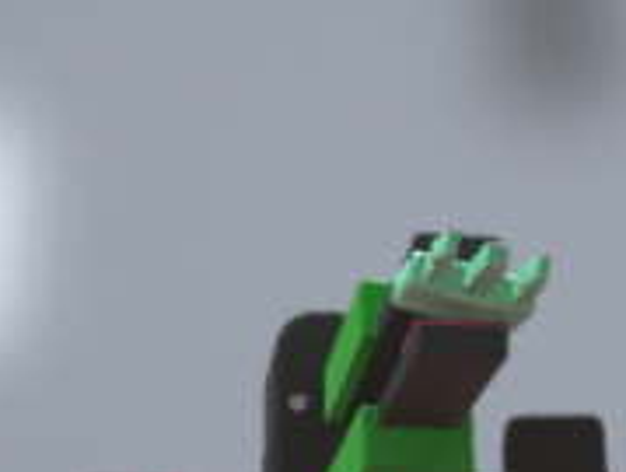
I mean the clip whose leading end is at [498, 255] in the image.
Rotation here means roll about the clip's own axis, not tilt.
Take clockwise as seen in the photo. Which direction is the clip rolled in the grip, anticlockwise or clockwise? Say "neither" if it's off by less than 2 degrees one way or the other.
clockwise

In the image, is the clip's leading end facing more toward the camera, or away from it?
toward

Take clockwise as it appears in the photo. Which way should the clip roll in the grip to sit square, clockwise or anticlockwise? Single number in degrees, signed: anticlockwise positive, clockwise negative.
11
